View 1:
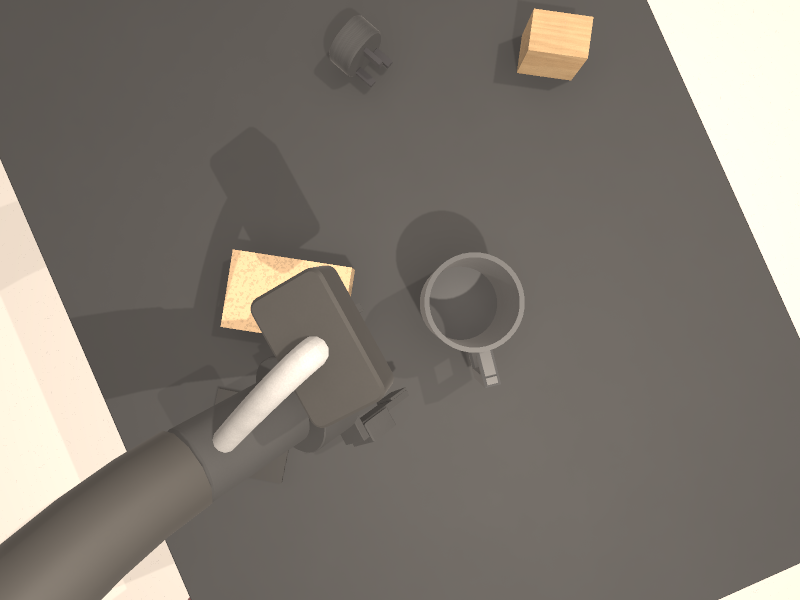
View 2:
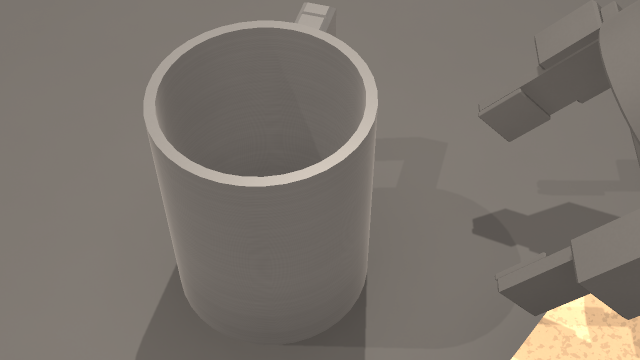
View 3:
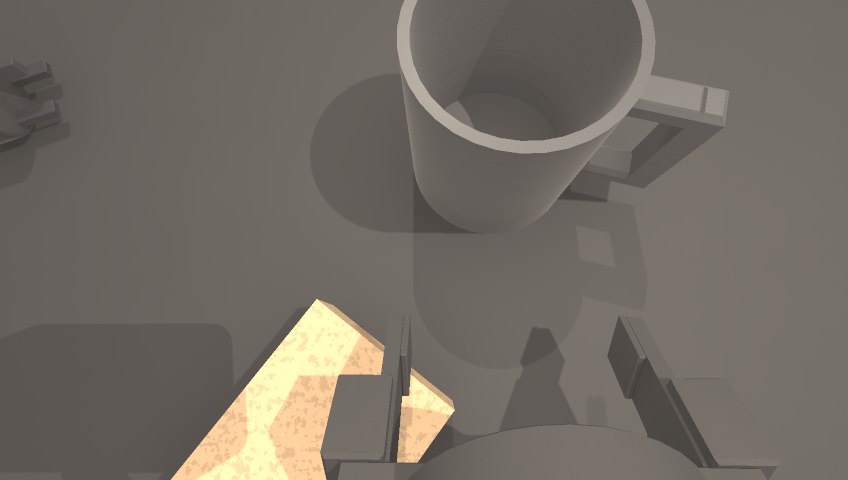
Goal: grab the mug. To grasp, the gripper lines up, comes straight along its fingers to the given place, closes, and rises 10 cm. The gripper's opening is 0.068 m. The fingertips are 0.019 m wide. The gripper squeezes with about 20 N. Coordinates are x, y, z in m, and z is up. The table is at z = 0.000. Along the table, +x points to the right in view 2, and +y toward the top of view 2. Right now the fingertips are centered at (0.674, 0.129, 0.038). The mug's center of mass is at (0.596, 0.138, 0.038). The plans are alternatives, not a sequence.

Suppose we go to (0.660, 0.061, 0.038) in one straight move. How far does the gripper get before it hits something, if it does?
All the way

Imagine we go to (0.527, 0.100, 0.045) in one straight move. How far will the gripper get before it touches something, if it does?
About 0.051 m

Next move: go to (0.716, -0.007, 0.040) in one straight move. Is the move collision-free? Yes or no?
Yes

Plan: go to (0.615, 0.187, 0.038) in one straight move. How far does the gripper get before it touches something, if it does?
About 0.052 m

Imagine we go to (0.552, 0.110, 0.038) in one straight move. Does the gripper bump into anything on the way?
Yes
